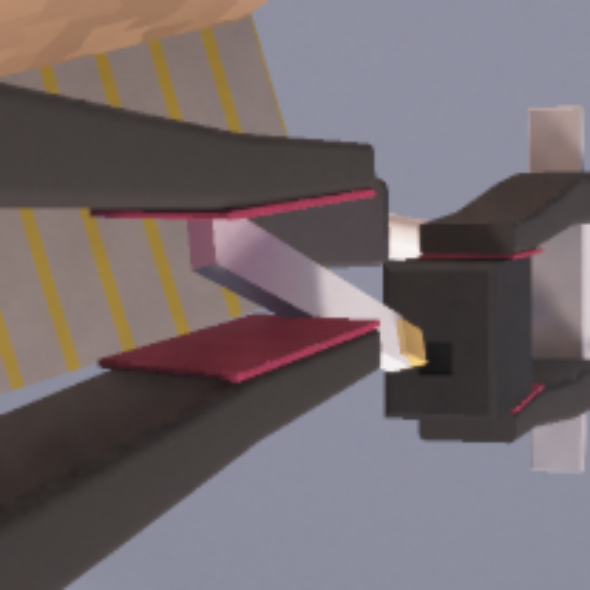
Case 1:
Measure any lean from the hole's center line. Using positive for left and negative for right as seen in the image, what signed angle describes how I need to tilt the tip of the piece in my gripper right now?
7.4°
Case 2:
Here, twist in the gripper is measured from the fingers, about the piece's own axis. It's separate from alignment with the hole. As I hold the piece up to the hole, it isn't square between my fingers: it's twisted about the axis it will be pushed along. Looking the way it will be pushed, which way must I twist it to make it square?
Clockwise
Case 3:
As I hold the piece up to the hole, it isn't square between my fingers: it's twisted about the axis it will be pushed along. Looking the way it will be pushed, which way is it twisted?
Counterclockwise
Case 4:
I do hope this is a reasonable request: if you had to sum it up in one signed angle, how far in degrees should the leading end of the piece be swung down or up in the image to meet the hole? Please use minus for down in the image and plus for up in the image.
+17.7°
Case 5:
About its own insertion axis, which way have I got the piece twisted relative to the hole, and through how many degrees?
Counterclockwise, through 14.9 degrees.
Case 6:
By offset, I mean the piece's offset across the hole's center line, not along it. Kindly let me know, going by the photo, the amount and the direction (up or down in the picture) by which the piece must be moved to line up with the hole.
Down, 3.2 mm
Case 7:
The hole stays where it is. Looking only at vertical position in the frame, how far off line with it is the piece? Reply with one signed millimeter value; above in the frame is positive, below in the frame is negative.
+3.2 mm
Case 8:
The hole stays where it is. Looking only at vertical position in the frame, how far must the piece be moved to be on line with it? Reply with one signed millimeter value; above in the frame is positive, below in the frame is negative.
-3.2 mm
